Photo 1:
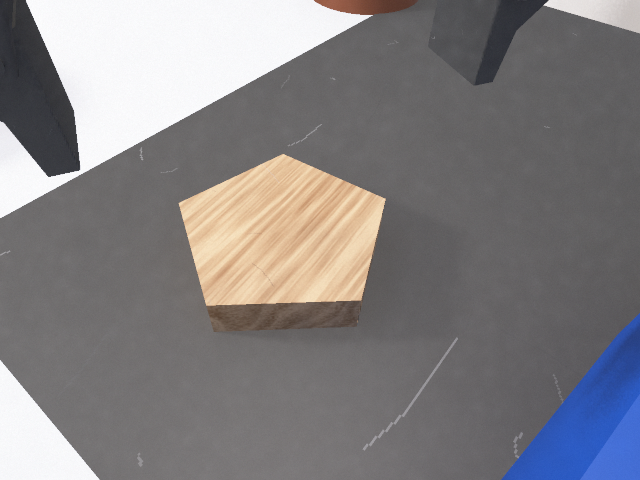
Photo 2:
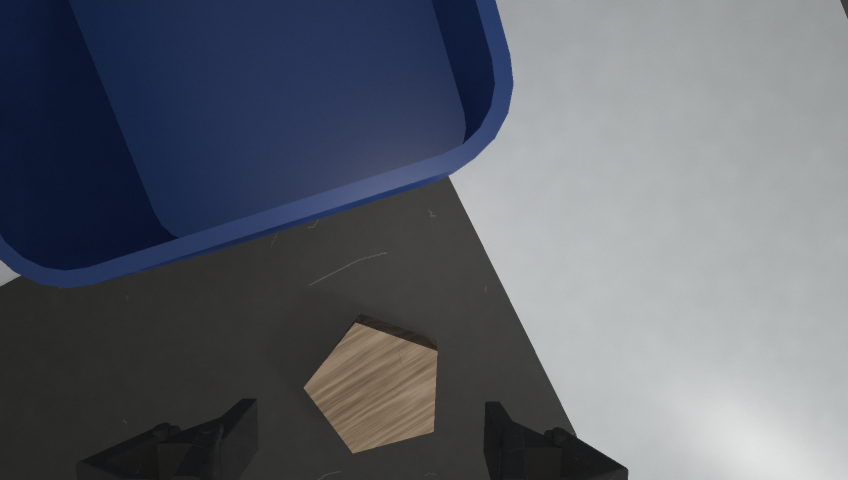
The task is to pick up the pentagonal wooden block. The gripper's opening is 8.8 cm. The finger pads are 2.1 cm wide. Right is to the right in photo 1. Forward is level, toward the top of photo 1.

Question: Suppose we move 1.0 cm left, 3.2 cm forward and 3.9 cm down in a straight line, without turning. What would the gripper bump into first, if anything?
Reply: Nothing
